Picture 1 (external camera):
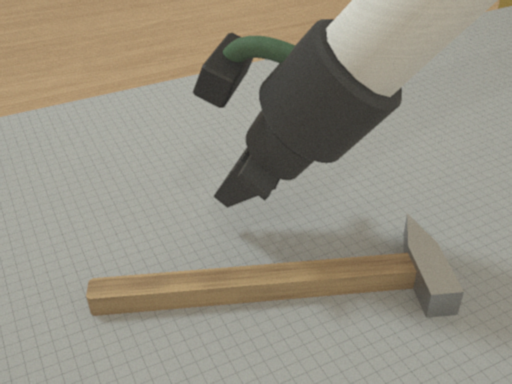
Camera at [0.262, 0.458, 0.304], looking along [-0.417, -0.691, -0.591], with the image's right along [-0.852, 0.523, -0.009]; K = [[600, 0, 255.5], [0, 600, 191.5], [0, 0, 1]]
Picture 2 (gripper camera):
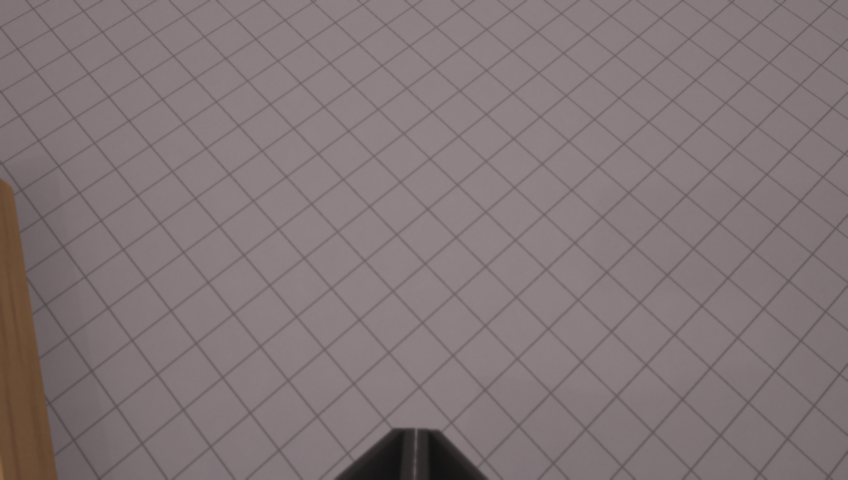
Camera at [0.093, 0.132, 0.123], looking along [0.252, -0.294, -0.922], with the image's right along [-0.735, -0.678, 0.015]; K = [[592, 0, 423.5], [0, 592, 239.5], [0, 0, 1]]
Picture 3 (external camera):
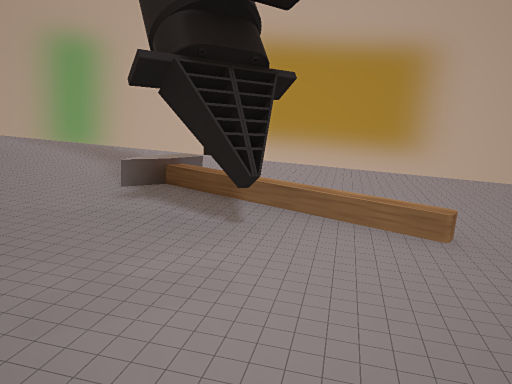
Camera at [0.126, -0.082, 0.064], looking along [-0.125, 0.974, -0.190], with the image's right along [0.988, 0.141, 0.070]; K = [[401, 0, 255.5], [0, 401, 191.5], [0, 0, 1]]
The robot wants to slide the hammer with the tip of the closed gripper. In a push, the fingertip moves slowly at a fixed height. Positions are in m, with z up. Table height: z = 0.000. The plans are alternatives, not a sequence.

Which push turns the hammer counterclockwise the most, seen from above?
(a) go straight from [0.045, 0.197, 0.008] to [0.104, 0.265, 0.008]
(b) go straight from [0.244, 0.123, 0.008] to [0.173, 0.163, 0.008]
(a)

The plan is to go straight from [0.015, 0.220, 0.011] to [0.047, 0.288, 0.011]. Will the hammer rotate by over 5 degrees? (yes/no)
yes

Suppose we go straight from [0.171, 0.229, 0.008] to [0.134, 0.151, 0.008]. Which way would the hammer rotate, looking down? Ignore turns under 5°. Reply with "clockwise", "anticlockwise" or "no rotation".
clockwise

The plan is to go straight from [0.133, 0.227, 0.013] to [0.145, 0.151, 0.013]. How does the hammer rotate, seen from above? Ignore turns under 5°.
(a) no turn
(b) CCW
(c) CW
c

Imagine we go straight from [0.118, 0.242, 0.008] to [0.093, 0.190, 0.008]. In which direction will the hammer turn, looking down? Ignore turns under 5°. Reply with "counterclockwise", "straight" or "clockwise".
clockwise

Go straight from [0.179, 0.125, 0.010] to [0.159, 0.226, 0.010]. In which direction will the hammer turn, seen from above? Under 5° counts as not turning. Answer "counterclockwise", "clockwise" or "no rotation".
counterclockwise

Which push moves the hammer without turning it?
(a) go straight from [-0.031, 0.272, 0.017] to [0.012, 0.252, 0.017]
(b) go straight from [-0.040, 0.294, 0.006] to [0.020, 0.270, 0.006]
(a)

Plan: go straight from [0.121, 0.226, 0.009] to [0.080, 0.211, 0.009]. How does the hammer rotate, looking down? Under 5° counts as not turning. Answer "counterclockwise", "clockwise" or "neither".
clockwise

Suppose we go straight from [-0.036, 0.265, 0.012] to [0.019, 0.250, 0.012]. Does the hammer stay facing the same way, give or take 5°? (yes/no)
yes
